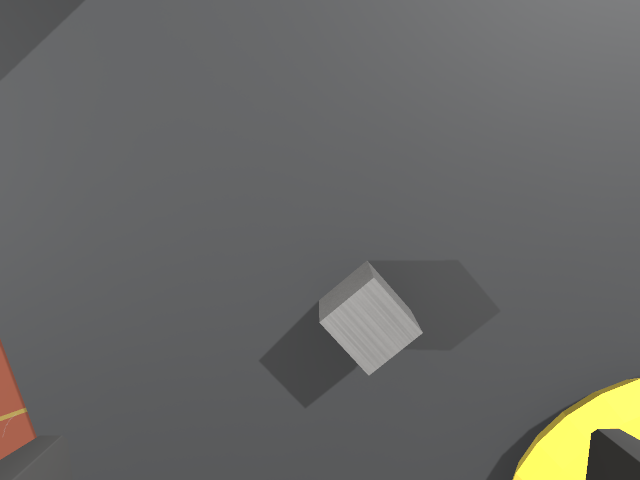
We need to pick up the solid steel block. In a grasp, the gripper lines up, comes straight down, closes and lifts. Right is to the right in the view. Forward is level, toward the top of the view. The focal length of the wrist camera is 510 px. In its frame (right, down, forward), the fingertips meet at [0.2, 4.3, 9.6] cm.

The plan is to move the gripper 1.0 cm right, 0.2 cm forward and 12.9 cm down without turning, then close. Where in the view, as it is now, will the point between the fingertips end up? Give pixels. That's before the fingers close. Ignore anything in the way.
[343, 271]

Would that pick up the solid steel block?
No.

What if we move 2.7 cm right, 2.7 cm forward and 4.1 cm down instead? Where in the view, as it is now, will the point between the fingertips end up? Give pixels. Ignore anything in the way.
[430, 269]

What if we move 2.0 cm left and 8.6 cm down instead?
[267, 309]

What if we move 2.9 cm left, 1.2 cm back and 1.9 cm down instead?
[201, 459]
